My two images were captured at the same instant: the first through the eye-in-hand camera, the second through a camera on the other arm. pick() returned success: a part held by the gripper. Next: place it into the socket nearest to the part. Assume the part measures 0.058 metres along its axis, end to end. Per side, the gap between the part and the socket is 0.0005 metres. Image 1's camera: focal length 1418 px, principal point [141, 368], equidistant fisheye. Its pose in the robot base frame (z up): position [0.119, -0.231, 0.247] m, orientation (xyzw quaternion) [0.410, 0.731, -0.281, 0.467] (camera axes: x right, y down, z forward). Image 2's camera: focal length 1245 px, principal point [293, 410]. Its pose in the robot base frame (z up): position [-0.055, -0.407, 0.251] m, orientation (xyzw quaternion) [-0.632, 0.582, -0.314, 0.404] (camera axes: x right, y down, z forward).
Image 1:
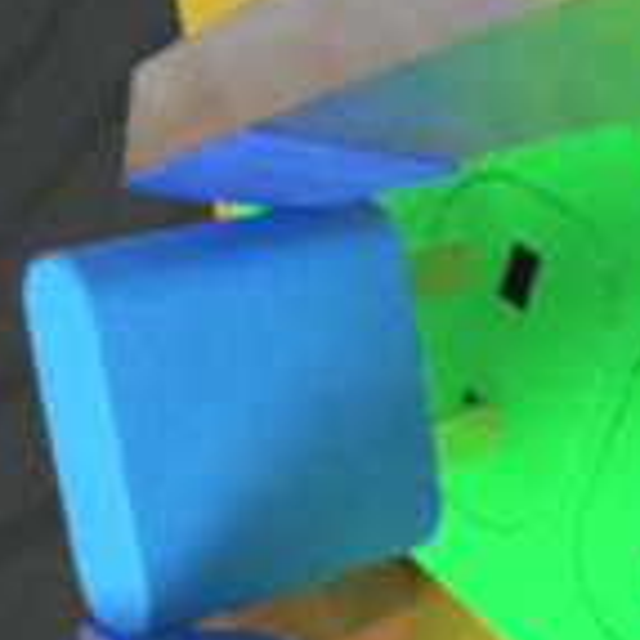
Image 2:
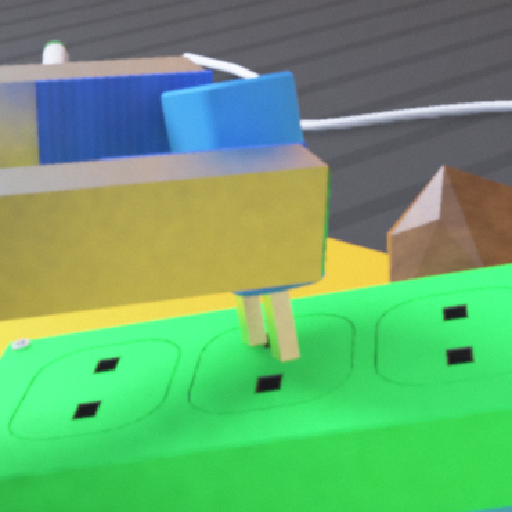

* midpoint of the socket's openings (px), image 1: [494, 351]
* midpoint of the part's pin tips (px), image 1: [481, 343]
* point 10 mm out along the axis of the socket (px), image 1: [439, 353]
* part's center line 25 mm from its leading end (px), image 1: [324, 386]
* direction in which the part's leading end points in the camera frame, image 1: [0.89, -0.22, 0.40]
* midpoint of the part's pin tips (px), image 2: [270, 351]
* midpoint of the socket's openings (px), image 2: [273, 360]
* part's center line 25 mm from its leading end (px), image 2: [250, 239]
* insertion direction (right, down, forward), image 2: [0.20, 0.87, 0.46]
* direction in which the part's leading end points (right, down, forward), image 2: [0.17, 0.95, 0.26]
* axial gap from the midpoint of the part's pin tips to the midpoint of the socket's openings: 3 mm
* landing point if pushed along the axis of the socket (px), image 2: [273, 363]
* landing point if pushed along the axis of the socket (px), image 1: [496, 343]
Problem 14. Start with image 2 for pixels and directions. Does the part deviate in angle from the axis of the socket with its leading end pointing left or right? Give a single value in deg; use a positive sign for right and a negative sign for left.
-3
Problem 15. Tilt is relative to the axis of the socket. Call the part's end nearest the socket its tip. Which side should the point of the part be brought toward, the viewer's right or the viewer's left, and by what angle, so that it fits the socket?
The viewer's right, 3°
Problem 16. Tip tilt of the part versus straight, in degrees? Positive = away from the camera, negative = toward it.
-12°
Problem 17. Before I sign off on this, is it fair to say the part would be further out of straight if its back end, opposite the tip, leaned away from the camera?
Yes
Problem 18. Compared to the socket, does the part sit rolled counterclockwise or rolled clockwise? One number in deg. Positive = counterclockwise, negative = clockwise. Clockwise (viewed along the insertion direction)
+26
